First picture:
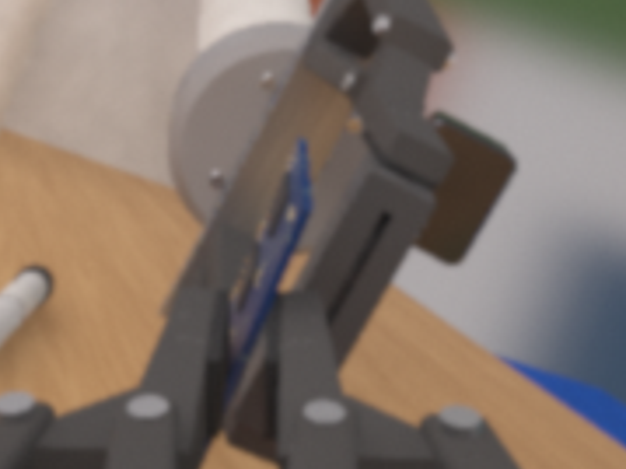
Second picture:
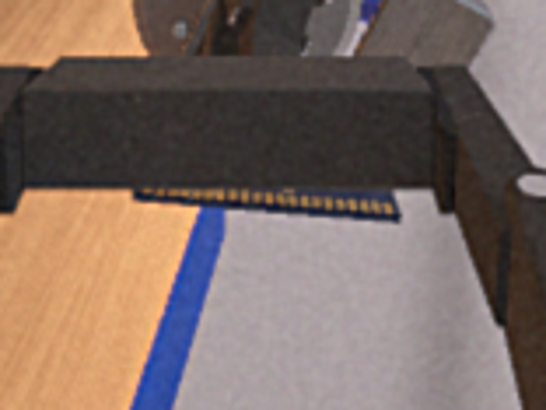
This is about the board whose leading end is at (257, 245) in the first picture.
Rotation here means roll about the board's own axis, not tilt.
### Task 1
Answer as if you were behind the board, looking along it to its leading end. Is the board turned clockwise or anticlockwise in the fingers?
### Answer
clockwise

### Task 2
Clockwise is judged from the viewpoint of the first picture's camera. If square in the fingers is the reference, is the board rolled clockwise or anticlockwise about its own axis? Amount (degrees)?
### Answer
clockwise, 21°

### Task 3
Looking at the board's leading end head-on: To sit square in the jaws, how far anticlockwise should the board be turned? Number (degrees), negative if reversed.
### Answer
-21

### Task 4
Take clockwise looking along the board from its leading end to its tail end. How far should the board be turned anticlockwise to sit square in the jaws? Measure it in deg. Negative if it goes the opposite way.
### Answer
-21
